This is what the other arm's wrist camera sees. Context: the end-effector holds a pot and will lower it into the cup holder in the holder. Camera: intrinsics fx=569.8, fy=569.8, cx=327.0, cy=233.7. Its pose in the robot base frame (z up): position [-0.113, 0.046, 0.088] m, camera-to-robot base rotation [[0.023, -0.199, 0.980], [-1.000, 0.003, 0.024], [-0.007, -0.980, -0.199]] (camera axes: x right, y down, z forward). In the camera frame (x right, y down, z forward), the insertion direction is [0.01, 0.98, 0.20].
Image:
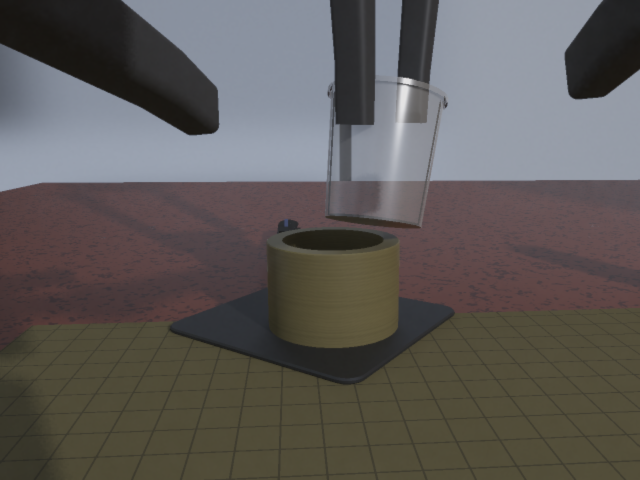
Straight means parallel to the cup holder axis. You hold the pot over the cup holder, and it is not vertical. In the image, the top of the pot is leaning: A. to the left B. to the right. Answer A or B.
B

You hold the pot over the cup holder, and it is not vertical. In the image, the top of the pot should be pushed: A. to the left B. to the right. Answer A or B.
A
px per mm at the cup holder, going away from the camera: 0.5
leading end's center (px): (372, 222)

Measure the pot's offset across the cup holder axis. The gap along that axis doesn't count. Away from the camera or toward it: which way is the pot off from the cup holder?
toward

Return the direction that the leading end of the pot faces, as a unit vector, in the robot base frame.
[-0.24, 0.12, -0.96]
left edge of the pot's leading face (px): (324, 216)

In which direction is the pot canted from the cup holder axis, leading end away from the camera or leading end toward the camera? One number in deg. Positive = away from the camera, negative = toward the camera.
-14

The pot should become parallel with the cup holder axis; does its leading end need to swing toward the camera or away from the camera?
away
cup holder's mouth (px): (332, 239)
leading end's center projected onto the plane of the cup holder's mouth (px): (372, 242)

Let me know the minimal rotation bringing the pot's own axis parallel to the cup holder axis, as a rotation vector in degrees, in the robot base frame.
[-7, -14, 0]
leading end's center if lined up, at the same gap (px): (332, 219)

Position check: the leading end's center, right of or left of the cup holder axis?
right

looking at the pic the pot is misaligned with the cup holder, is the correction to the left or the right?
to the left
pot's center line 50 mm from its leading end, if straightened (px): (373, 93)
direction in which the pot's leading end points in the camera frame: [-0.12, 0.99, -0.04]

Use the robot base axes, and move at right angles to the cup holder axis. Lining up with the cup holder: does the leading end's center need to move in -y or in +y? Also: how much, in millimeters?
+y, 16.1 mm
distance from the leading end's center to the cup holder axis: 17.8 mm
